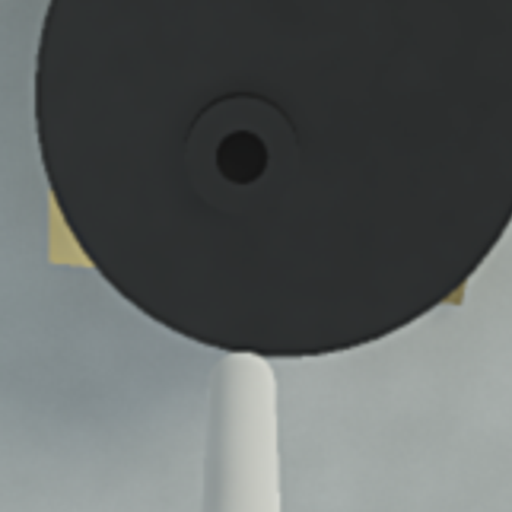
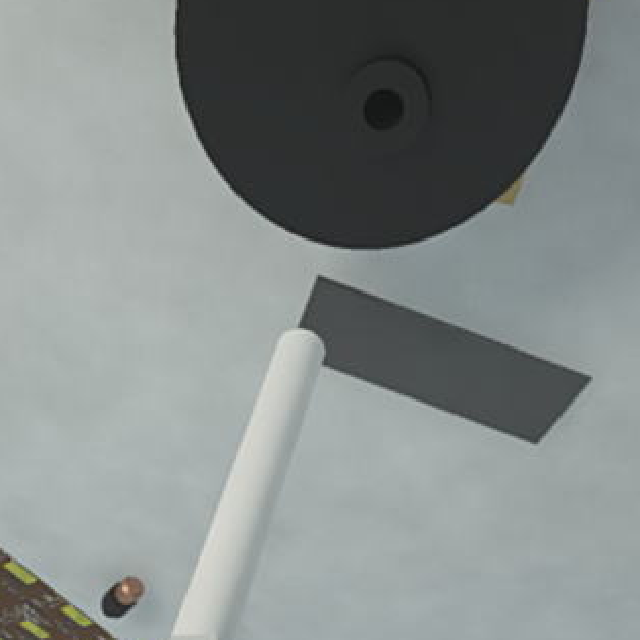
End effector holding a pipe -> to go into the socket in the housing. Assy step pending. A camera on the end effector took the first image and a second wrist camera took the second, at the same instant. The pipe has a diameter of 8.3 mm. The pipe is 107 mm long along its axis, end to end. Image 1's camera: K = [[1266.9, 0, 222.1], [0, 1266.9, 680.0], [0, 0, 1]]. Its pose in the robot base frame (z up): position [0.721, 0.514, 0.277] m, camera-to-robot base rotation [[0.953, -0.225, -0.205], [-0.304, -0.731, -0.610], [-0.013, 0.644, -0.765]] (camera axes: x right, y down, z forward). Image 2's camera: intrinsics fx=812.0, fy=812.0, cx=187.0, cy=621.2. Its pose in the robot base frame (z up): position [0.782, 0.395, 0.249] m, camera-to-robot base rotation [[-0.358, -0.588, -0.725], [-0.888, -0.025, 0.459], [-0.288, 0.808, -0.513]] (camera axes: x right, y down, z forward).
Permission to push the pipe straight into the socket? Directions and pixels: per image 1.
Yes. It's lined up and straight, so push it straight in.
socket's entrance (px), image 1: [241, 157]
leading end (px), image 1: [241, 383]
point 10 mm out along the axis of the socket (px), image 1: [241, 176]
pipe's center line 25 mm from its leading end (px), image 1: [240, 489]
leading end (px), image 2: [301, 349]
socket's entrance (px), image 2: [383, 110]
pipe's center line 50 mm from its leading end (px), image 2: [225, 571]
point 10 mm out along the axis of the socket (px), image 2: [375, 131]
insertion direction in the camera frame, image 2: [0.29, -0.81, 0.51]
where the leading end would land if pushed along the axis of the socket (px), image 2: [382, 110]
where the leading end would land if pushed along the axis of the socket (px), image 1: [241, 156]
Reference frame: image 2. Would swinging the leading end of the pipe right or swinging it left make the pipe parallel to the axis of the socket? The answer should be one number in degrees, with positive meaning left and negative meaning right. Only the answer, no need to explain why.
0.0
